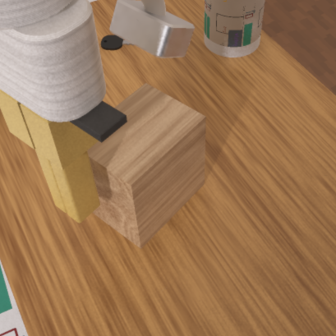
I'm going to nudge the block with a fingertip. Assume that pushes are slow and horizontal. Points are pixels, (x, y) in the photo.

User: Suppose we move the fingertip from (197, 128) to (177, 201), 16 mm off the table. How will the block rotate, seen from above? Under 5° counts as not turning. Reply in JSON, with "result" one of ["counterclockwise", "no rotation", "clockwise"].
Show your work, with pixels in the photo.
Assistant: In the photo, it goes mostly down.
The center of mass is at (143, 165). Projected to the push's height, it's at (145, 186).
The push's line passes right of the center of mass.
Pushing down, right of the center of mass, turns it clockwise.
Answer: {"result": "clockwise"}
